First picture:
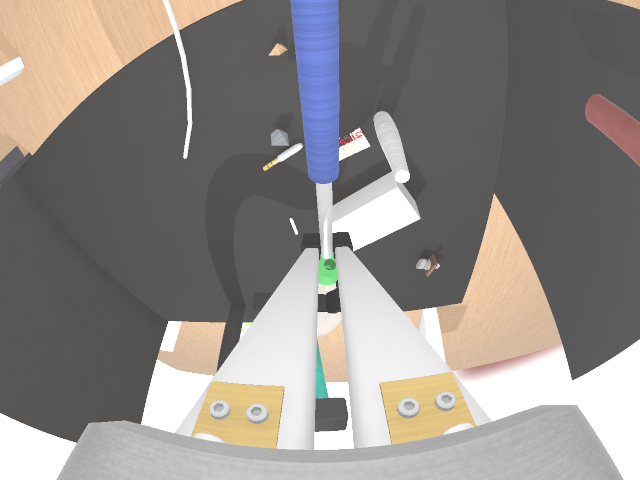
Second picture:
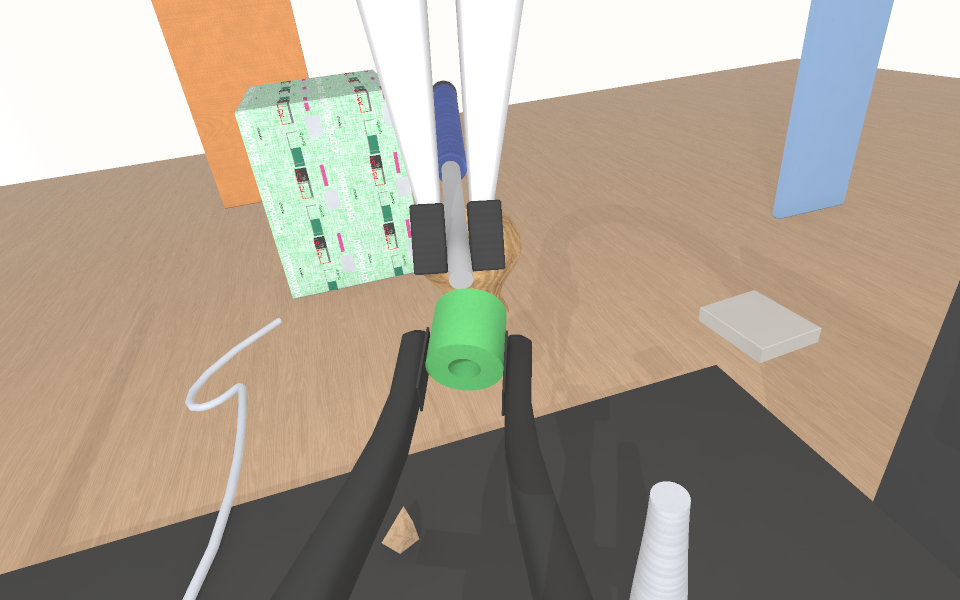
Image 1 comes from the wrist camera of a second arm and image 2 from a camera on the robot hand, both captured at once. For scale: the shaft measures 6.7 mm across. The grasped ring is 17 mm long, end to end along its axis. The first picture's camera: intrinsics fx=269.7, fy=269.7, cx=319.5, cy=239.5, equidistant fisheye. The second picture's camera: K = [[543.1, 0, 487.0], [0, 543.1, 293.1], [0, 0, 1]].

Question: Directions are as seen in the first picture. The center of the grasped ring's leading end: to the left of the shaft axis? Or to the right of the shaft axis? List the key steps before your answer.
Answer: Leading end at (330, 264), shaft at (327, 254)
Gap along the axis ≈ 13.7 mm
Pushed straight on, it lands at (329, 254)
Its miss has a component of 2.8 px to the right
Scale that way ≈ 1.7 px/mm
Offset = 2.8 / 1.7 = 1.6 mm
So: right
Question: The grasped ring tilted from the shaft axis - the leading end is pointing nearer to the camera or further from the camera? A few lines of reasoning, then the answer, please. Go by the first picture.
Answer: Leading end at (330, 264)
10 mm back along its center line: (327, 269)
If it were straight, that would be at (330, 271)
The difference has a component of 1.6 px further from the camera
At about 1.35 px/mm, that's 1.6 / 1.35 = 1.2 mm
Its rear end leans asin(1.2 / 10) = 7° that way, so its leading end points nearer to the camera
So: nearer
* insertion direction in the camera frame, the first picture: [-0.04, -0.53, -0.85]
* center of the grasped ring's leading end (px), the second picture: (470, 312)
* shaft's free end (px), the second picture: (461, 279)
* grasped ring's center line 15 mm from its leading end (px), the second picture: (465, 360)
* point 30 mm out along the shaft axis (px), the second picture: (468, 360)
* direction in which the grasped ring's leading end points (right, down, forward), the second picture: [0.06, -0.73, 0.68]
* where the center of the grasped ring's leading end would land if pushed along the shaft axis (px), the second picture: (467, 278)
